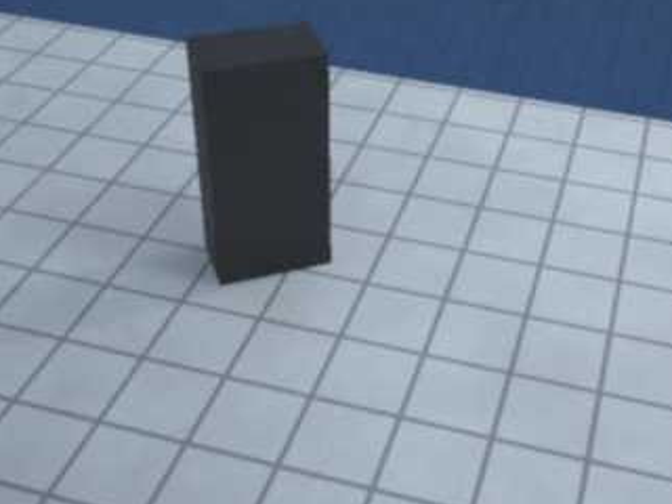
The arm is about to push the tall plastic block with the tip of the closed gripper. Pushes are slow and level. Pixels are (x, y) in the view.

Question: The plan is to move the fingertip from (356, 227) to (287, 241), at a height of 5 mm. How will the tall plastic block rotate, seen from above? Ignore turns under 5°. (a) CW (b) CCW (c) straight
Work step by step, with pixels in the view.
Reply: In the view, it goes mostly left.
The center of mass is at (262, 156). Projected to the push's height, it's at (267, 245).
The push's line passes through the center of mass.
Pushing left, through the center of mass, slides it with almost no turn.
Answer: c
